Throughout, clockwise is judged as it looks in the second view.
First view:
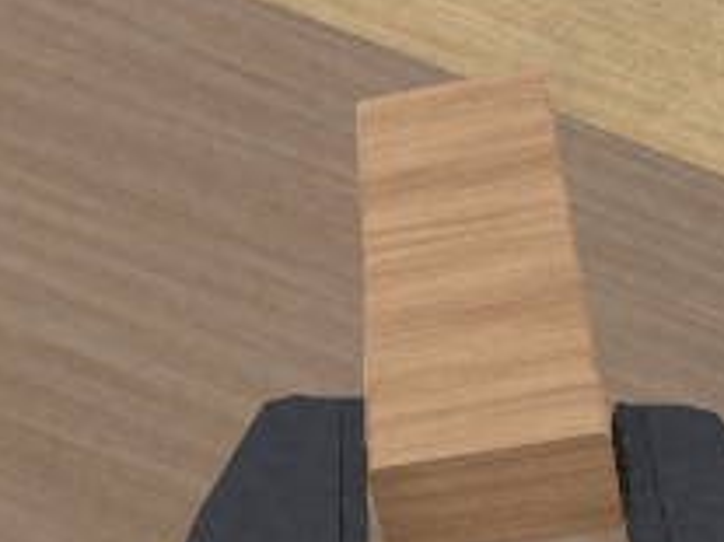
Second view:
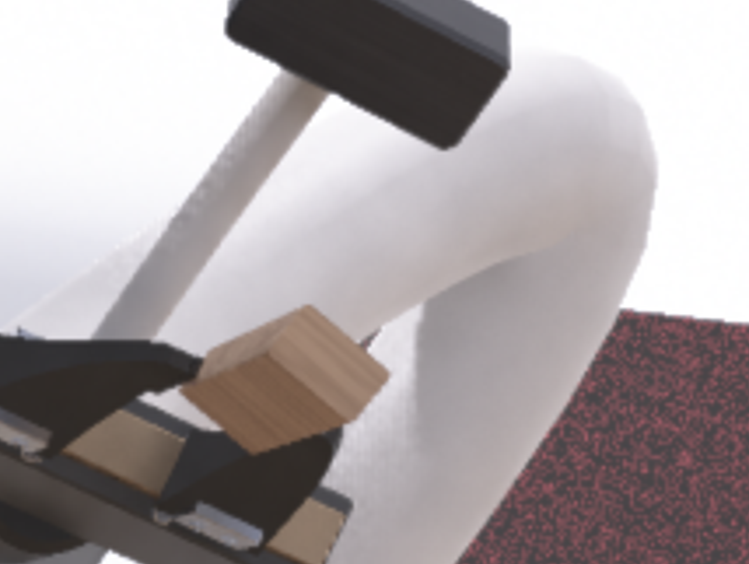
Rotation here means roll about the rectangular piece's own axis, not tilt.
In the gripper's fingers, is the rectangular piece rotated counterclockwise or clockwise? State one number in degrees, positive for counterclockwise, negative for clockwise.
-13.8

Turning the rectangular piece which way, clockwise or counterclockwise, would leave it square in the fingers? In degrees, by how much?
counterclockwise, 13.8°
